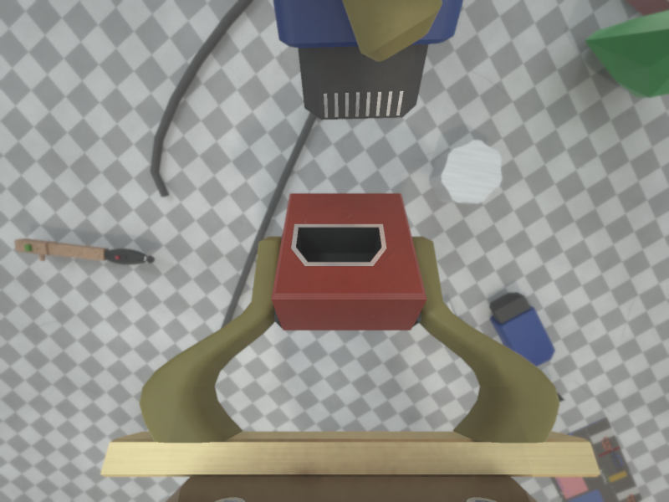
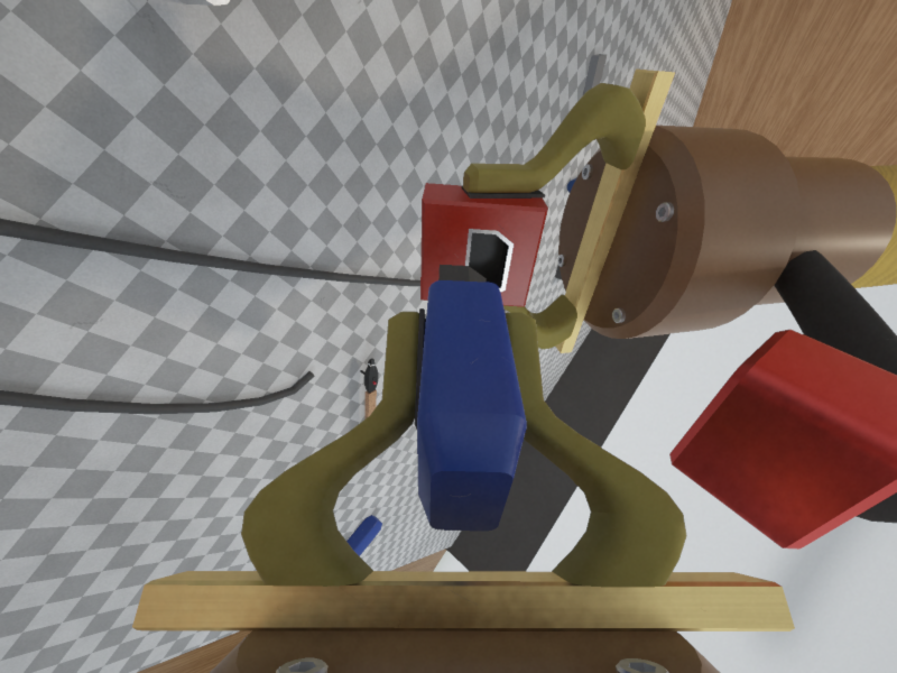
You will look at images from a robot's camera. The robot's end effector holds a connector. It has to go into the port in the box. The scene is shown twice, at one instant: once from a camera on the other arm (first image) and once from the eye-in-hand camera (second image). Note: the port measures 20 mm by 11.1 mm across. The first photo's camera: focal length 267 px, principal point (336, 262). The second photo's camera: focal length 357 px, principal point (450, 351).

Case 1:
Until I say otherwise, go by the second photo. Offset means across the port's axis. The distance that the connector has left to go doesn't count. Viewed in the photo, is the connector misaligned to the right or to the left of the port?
Left
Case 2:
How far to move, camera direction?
5.0 mm away from the camera.
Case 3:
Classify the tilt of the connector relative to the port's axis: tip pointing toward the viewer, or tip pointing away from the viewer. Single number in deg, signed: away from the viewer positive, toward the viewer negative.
-1
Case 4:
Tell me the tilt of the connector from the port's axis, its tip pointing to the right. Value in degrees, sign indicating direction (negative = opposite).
-1
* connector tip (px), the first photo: (359, 105)
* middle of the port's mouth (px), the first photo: (338, 243)
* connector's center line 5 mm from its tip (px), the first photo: (361, 72)
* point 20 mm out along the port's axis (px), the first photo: (339, 167)
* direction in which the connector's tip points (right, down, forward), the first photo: [0.02, 0.60, 0.80]
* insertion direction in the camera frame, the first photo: [0.00, 0.62, 0.79]
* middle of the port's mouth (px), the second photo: (487, 266)
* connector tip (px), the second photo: (460, 302)
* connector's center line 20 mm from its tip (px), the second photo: (462, 359)
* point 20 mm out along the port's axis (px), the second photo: (491, 302)
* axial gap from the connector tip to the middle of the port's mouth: 26.7 mm
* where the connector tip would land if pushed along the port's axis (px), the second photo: (459, 253)
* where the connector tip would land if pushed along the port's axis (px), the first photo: (352, 219)
